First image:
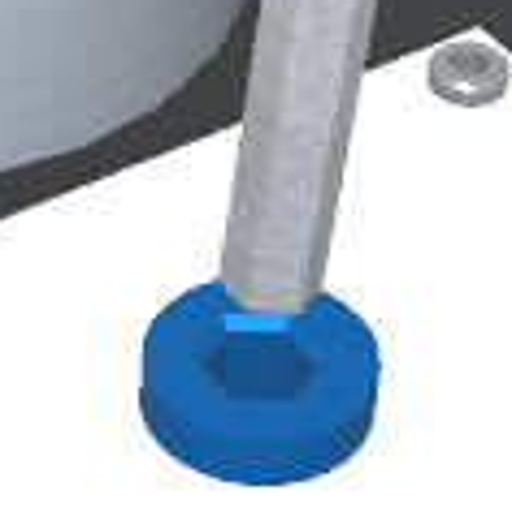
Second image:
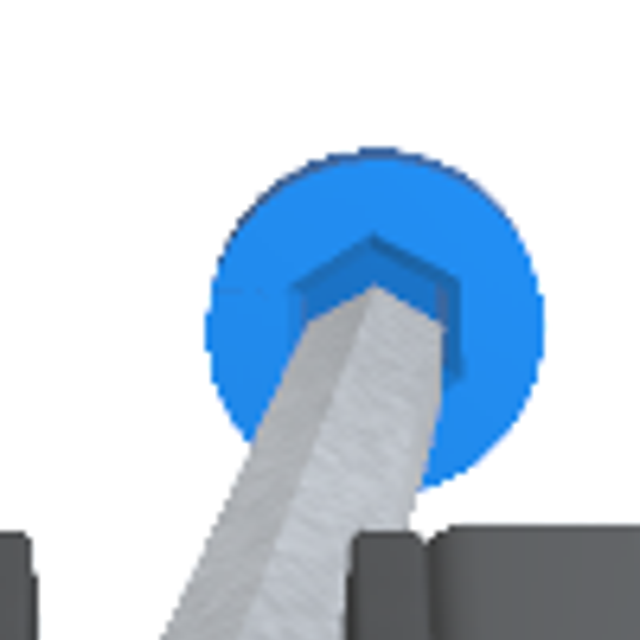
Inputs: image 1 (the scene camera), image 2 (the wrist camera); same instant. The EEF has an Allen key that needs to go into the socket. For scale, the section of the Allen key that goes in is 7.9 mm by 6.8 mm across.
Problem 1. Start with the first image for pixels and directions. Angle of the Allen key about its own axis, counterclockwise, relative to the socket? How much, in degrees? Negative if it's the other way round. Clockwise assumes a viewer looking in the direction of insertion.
-3
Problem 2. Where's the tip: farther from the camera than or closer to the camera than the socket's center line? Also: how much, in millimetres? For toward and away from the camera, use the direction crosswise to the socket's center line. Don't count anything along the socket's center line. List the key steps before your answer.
Tip at [268, 287], socket at [261, 356]
Gap along the axis ≈ 7.2 mm
Pushed straight in, it lands at [262, 356]
Its miss has a component of 0.6 px farther from the camera
Scale that way ≈ 9.1 px/mm
Offset = 0.6 / 9.1 = 0.1 mm
Answer: Farther, 0.1 mm
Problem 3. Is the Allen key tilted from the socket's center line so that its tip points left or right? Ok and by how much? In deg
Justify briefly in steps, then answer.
Tip at [268, 287]
20 mm back along its center line: [307, 69]
If it were straight, that would be at [288, 81]
The difference has a component of 17.9 px right
At about 14.31 px/mm, that's 17.9 / 14.31 = 1.3 mm
Its back end leans asin(1.3 / 20) = 4° that way, so its tip points left
Answer: Left, 4°
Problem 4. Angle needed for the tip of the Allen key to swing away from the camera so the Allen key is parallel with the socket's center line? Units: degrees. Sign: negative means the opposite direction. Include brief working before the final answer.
Tip at [268, 287]
20 mm back along its center line: [307, 69]
If it were straight, that would be at [288, 81]
The difference has a component of 15.3 px farther from the camera
At about 9.0 px/mm, that's 15.3 / 9.0 = 1.7 mm
Its back end leans asin(1.7 / 20) = 5° that way, so its tip points closer to the camera
Answer: 5
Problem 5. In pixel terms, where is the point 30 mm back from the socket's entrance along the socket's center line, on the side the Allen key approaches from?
[289, 51]
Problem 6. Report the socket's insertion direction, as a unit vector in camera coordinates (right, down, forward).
[0.01, 0.69, 0.72]
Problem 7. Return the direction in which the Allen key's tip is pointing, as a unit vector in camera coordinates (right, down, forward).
[-0.06, 0.75, 0.66]
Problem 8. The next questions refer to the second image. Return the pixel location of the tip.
[375, 361]
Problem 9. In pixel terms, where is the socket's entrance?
[374, 334]
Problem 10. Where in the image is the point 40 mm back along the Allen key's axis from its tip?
[288, 608]
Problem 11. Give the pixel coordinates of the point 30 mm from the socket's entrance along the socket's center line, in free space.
[388, 467]
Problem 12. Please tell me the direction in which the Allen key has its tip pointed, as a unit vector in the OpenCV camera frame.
[0.14, -0.39, 0.91]
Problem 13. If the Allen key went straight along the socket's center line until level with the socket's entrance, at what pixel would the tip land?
[372, 333]
